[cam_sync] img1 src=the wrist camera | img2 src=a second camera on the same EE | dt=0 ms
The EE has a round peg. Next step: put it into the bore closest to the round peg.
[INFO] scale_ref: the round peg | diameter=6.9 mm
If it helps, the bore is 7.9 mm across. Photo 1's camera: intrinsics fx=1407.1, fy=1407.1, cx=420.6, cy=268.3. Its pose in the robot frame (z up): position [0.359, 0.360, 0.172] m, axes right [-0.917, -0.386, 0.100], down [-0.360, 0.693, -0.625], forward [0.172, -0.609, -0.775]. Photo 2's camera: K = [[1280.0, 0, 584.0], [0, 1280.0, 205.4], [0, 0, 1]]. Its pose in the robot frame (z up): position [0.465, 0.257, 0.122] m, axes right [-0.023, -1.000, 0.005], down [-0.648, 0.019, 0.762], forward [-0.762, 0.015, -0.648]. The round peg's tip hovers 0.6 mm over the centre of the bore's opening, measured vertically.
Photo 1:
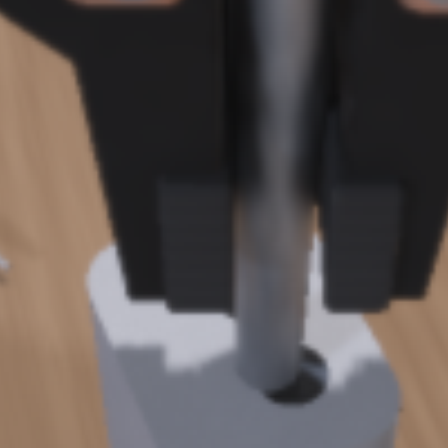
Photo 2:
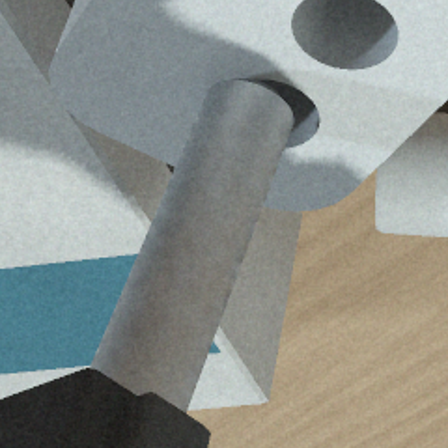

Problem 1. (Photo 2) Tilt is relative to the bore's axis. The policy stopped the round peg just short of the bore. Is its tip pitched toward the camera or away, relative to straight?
Its tip is pitched toward the camera.

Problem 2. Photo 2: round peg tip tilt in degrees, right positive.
7

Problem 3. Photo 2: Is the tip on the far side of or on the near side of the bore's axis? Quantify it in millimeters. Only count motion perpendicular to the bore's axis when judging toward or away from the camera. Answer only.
2 mm to the near side
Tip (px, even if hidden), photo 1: (267,365)
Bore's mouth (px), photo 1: (291,374)
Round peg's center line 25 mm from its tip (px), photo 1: (273,251)
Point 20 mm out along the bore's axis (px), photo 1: (297,253)
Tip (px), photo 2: (255,97)
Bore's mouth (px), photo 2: (269,115)
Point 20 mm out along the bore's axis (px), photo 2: (225,319)
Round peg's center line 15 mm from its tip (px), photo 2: (191,257)
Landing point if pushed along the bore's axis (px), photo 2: (256,92)
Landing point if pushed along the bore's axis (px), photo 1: (267,368)
